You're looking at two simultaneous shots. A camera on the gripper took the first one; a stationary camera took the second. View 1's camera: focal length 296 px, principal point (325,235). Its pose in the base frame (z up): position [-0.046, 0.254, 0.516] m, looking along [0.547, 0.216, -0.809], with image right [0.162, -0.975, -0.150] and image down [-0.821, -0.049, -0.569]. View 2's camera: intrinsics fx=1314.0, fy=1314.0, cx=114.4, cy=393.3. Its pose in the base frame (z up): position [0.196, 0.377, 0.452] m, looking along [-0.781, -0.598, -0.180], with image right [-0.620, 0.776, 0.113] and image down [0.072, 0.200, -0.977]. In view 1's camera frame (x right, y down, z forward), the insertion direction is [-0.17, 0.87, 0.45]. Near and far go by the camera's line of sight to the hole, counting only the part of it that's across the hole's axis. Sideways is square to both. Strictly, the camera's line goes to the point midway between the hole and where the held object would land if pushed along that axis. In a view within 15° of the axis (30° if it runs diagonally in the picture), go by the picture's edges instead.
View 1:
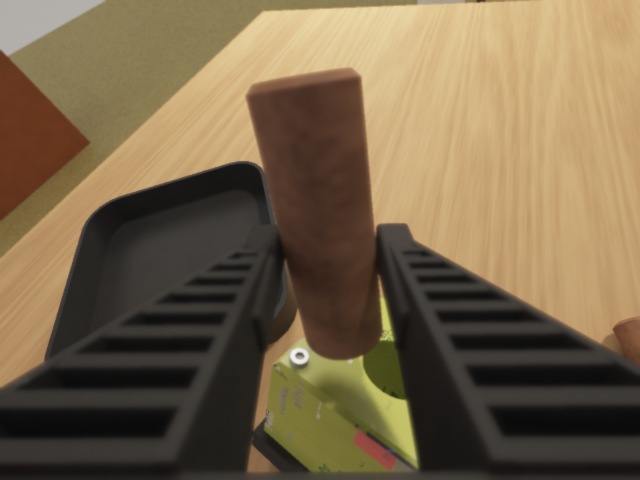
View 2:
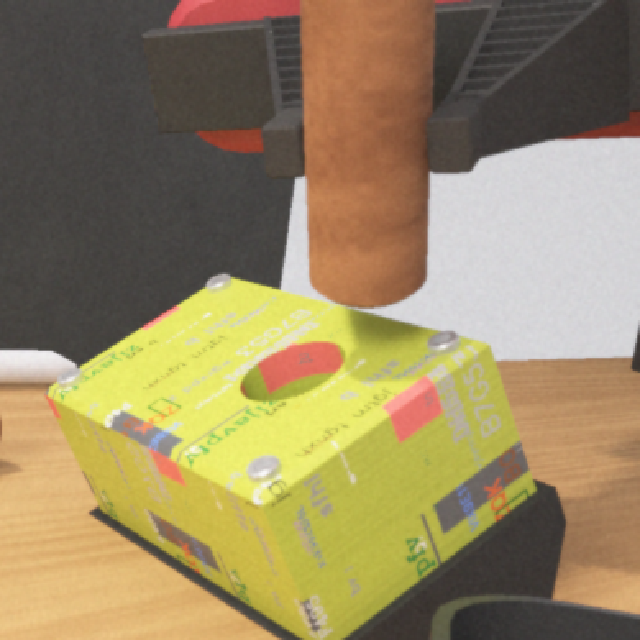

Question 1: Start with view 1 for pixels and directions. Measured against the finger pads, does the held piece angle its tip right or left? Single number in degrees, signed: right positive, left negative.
8

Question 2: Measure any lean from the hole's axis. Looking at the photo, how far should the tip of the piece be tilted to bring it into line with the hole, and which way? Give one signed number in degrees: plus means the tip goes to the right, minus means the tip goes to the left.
-17°

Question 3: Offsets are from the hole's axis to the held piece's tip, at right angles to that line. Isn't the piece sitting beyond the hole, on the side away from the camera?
No

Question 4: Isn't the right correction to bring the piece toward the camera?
No
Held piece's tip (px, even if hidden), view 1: (344,332)
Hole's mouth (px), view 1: (396,367)
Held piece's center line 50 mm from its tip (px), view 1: (313,148)
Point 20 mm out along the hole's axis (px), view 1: (415,319)
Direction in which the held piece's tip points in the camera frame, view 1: [0.15, 0.88, 0.45]
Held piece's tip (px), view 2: (367,282)
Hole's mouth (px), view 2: (292,370)
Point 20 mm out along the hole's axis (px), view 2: (257,282)
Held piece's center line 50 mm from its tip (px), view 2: (367,15)
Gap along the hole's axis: 14.8 mm
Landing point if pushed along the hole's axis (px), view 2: (391,350)
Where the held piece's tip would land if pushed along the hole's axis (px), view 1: (334,368)

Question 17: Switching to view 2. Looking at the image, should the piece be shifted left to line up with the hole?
Yes

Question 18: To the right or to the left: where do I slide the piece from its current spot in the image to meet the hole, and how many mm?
To the left, 18.9 mm

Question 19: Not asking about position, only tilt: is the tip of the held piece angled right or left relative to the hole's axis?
Left
